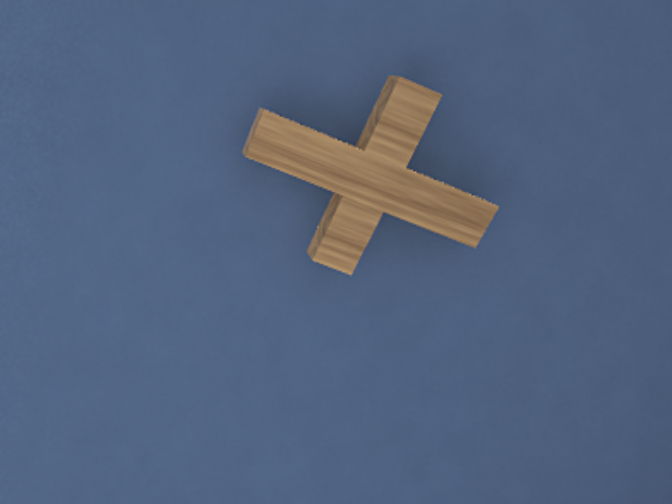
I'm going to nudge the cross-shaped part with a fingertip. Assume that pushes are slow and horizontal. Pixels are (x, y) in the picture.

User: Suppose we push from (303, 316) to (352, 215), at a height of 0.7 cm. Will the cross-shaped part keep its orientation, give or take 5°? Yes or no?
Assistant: Yes
